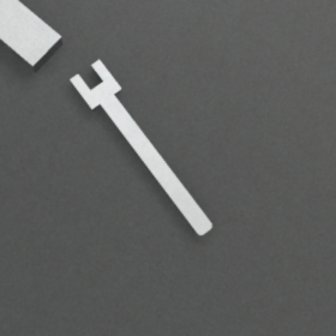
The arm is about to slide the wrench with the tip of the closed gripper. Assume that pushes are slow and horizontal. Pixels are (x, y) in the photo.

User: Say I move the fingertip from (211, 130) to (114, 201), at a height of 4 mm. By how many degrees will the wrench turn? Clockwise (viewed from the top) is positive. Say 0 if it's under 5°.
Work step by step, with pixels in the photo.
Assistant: In the photo, it goes mostly left.
The center of mass is at (137, 141).
The push's line passes below the center of mass.
Pushing left, below the center of mass, turns it clockwise.
Answer: 39
